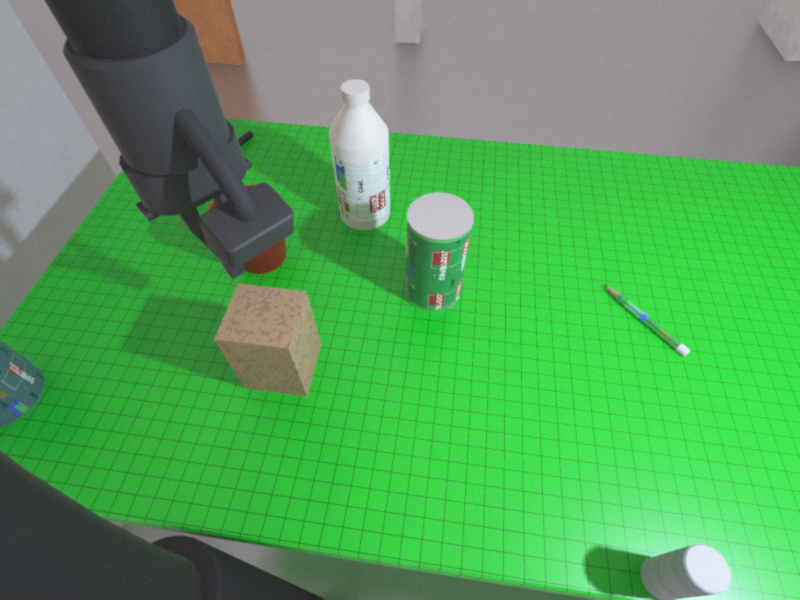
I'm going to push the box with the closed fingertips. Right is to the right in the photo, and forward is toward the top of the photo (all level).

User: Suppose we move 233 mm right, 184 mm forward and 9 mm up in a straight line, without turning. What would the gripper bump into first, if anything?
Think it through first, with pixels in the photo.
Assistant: Path of the gripper's tip: [235, 271] to [466, 143]
Height above the table: 105 mm to 115 mm
Nothing is in the way.
Answer: Nothing
